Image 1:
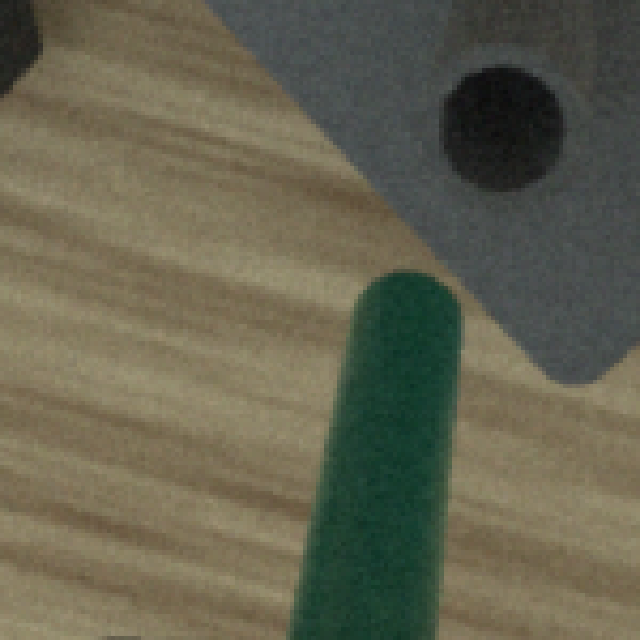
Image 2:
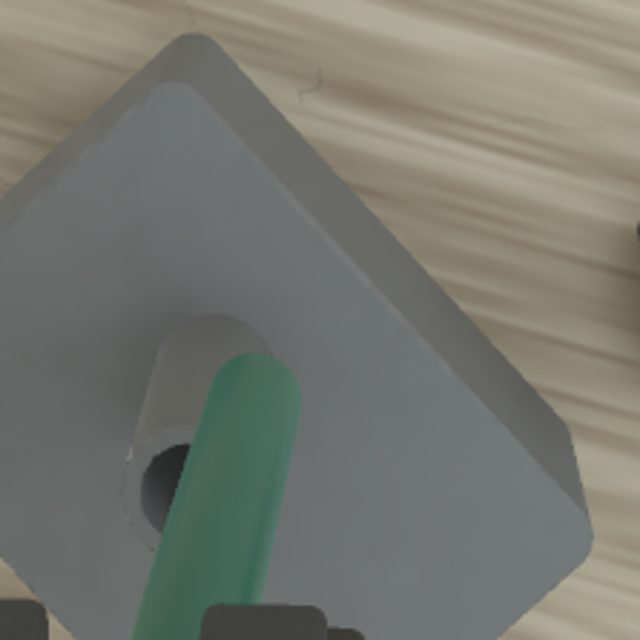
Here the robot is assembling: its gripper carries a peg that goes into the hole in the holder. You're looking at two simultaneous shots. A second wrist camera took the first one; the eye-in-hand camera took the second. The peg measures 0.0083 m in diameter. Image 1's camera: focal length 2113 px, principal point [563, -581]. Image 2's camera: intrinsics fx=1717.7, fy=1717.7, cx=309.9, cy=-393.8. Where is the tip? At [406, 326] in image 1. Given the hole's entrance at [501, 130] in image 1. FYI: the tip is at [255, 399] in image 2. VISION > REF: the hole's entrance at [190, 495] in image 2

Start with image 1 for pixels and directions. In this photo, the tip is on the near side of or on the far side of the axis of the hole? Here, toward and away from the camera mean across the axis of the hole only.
Far side
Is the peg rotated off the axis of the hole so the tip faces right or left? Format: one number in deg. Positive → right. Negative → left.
-3
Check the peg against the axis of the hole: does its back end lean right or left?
Right
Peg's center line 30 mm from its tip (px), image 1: [373, 560]
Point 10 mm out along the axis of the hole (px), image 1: [492, 179]
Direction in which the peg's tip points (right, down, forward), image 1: [-0.01, -0.03, 1.00]
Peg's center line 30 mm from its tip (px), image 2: [205, 588]
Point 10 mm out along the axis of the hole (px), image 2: [177, 556]
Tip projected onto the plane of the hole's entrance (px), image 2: [259, 366]
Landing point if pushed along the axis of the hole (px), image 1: [416, 289]
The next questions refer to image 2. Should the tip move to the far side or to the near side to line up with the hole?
Far side
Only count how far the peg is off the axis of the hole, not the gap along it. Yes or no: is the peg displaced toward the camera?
Yes
